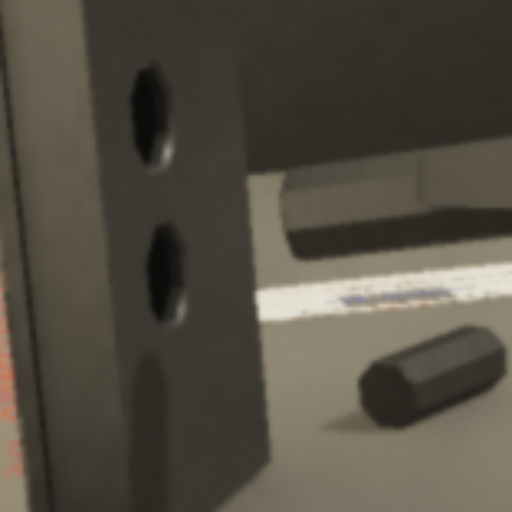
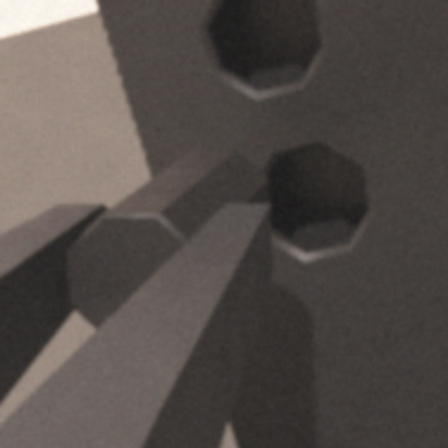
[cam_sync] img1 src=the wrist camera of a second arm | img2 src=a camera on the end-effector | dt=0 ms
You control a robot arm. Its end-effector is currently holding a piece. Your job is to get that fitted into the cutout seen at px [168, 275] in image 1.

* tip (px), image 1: [294, 216]
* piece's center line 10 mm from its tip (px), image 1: [357, 208]
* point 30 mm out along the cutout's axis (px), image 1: [344, 270]
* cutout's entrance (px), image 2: [312, 202]
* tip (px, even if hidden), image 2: [217, 200]
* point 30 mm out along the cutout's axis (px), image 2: [269, 273]
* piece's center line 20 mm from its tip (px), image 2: [175, 238]
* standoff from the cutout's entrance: 24.3 mm
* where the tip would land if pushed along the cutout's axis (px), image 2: [259, 150]
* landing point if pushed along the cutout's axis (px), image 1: [150, 223]

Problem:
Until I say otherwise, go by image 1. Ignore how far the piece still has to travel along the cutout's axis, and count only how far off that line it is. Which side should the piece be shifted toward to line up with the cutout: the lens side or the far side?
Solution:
the far side

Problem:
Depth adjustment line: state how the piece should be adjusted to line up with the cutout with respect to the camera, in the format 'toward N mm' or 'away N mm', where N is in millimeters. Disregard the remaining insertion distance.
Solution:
away 6.9 mm

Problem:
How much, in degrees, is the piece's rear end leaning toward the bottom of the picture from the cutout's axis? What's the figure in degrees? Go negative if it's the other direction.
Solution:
-5

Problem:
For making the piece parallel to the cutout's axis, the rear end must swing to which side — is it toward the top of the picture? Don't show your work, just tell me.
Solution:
no

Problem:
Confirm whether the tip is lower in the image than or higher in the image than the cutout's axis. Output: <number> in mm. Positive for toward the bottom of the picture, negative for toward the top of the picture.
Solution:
-8.7

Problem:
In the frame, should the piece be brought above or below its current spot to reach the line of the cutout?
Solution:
Below

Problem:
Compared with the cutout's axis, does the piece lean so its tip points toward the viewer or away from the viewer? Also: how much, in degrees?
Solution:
toward, 1°

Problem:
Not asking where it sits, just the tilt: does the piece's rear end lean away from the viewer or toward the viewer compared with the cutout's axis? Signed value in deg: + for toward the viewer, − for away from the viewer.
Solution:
-1
